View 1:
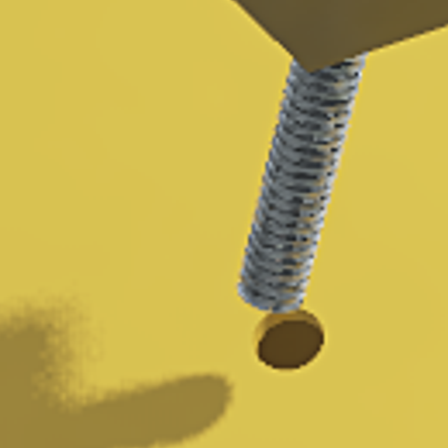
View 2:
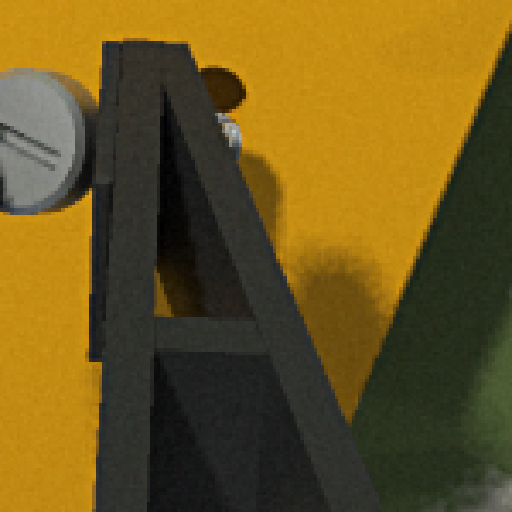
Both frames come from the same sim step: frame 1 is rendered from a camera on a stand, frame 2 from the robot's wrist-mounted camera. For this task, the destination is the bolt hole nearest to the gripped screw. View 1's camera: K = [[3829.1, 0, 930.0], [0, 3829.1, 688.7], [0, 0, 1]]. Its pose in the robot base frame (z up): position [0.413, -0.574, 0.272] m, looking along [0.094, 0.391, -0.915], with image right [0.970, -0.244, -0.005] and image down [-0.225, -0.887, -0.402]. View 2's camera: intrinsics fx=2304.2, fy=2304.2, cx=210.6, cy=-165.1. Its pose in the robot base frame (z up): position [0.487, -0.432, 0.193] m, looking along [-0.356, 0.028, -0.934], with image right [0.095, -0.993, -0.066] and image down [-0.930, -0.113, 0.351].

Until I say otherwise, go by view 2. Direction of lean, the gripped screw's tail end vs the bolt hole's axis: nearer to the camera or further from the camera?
Nearer

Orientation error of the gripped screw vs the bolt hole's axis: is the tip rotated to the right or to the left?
Right

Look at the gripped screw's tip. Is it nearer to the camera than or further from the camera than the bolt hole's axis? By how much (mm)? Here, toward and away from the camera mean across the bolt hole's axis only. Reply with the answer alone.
0 mm
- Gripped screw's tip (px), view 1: [269, 295]
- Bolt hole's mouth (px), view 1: [288, 338]
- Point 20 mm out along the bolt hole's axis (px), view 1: [242, 197]
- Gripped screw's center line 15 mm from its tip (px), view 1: [313, 121]
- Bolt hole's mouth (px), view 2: [214, 95]
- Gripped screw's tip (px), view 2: [215, 143]
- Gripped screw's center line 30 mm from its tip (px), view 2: [49, 141]
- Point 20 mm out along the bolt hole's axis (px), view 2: [197, 219]
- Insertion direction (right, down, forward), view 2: [0.07, -0.35, 0.93]
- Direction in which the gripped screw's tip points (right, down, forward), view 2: [0.37, 0.13, 0.92]
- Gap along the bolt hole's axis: 8 mm
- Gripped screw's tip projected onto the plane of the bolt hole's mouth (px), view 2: [221, 99]
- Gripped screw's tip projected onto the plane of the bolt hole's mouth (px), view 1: [286, 346]
